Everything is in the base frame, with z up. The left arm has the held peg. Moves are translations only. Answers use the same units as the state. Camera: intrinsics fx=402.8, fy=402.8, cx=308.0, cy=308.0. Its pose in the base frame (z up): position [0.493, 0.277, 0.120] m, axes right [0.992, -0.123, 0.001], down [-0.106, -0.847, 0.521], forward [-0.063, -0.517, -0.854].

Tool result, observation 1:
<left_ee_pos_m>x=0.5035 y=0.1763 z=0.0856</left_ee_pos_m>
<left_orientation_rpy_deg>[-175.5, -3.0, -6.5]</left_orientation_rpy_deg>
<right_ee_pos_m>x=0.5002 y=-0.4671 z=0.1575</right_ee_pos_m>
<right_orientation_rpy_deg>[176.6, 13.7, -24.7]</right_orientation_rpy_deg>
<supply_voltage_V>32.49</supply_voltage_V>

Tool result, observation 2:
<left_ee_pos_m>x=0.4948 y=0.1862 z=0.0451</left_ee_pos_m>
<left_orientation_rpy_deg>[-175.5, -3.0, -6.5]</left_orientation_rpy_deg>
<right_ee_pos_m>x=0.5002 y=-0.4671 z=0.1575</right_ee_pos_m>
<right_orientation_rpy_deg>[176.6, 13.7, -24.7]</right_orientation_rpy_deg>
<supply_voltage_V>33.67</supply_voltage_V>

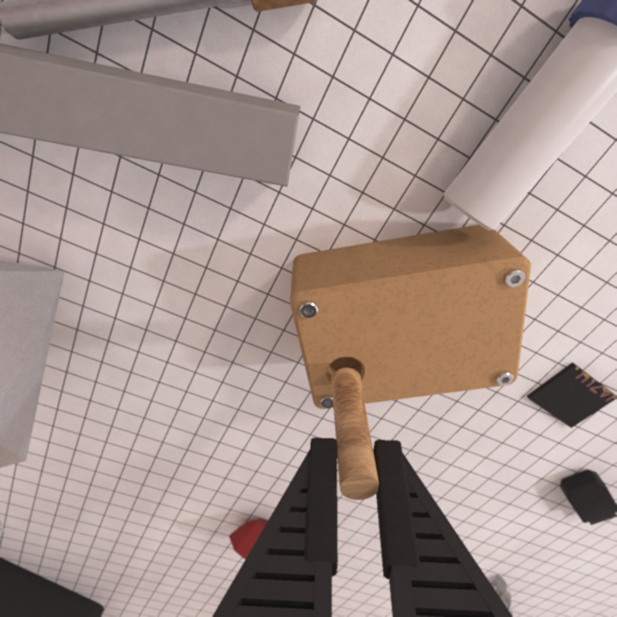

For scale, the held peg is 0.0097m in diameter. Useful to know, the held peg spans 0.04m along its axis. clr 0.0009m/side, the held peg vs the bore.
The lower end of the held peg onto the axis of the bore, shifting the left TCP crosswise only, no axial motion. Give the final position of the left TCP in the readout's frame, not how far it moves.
x=0.4949 y=0.1868 z=0.0451

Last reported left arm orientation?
[-175.5, -3.0, -6.5]

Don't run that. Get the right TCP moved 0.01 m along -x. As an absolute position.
x=0.4902 y=-0.4671 z=0.1575
